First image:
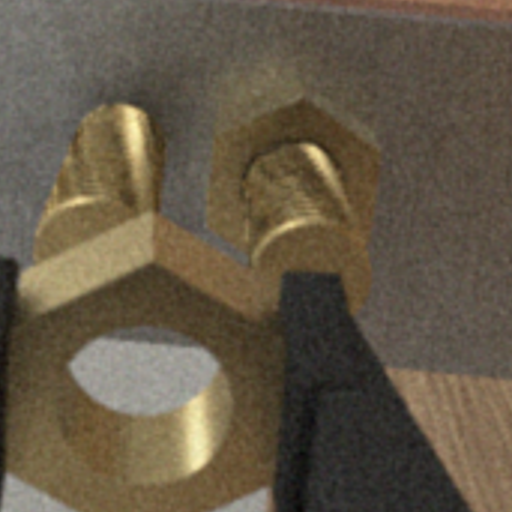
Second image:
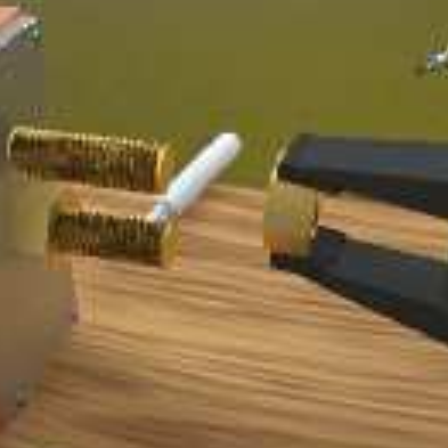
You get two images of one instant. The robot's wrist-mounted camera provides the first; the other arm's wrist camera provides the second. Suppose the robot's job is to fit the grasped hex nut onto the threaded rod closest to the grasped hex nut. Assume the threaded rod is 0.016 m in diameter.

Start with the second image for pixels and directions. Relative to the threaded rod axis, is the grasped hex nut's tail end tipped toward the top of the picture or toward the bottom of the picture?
down
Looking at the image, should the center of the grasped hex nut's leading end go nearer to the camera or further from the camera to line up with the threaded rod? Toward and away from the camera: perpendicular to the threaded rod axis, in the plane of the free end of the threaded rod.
nearer
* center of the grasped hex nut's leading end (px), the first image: [144, 343]
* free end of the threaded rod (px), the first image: [92, 255]
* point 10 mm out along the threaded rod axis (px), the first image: [85, 285]
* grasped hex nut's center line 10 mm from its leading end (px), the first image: [144, 389]
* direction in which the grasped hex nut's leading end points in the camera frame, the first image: [-0.01, -0.25, 0.97]
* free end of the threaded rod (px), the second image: [166, 170]
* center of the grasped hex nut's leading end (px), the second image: [272, 200]
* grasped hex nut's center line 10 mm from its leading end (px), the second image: [305, 206]
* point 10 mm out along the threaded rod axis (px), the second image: [198, 174]
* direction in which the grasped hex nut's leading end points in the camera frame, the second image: [-0.95, -0.15, 0.27]
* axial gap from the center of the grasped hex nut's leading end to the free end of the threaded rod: 31.5 mm
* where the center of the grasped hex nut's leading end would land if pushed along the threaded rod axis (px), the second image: [170, 187]
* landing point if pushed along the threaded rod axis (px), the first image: [156, 240]
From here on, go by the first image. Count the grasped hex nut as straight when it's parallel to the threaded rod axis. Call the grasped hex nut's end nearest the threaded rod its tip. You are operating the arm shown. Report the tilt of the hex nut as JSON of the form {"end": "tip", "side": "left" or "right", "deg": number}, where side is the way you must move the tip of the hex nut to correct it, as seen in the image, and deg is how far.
{"end": "tip", "side": "right", "deg": 3}
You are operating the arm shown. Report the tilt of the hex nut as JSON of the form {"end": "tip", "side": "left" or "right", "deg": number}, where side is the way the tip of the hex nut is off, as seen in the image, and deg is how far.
{"end": "tip", "side": "left", "deg": 3}
